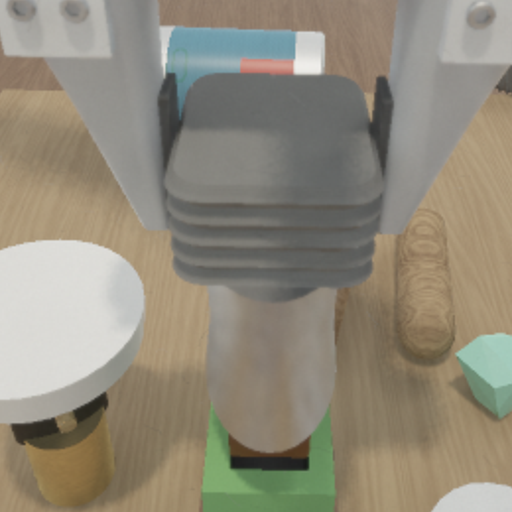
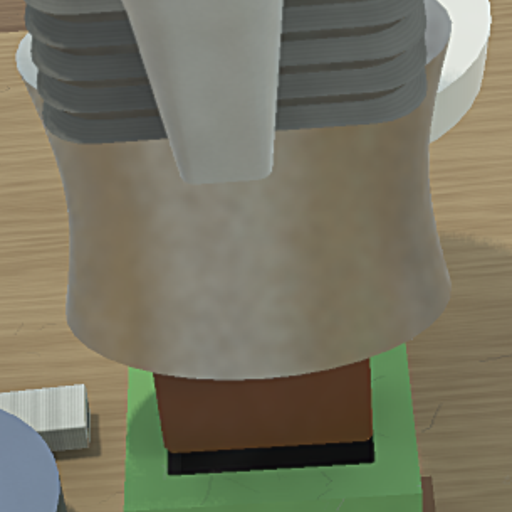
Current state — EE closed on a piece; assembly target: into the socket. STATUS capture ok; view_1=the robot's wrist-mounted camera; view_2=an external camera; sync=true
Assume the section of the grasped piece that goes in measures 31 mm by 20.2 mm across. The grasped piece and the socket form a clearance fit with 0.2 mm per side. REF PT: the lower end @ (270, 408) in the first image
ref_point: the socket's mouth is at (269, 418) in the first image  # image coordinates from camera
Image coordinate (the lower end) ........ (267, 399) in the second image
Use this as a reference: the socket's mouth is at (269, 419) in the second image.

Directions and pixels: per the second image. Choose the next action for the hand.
It's lined up and straight, so push it straight in.

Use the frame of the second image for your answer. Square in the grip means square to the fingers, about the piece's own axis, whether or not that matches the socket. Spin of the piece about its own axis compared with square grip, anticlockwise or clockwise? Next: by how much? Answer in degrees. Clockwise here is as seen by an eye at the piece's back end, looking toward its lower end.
0°

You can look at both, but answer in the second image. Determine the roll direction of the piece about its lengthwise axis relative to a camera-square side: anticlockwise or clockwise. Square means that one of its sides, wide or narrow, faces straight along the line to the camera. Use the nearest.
Clockwise
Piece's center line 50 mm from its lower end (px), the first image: (272, 269)
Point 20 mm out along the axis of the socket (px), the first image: (270, 370)
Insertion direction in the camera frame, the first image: [-0.01, 0.81, 0.59]
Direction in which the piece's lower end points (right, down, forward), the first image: [-0.01, 0.81, 0.59]
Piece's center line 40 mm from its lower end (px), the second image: (247, 199)
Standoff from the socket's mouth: 4.4 mm
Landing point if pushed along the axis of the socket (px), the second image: (269, 419)
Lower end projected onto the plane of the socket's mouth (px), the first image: (269, 418)
